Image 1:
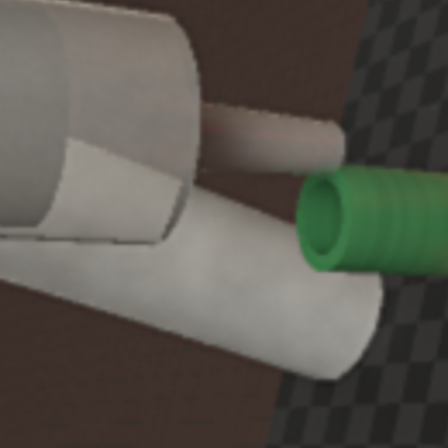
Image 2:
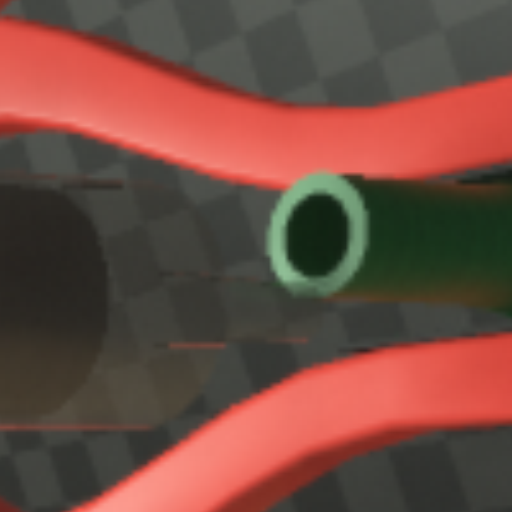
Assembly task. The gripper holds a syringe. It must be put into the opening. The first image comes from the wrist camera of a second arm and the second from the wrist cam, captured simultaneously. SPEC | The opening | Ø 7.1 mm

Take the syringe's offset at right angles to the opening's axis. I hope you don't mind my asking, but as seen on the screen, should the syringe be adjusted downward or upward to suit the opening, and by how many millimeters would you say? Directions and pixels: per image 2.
Upward, 6.5 mm

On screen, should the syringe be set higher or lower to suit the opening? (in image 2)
higher
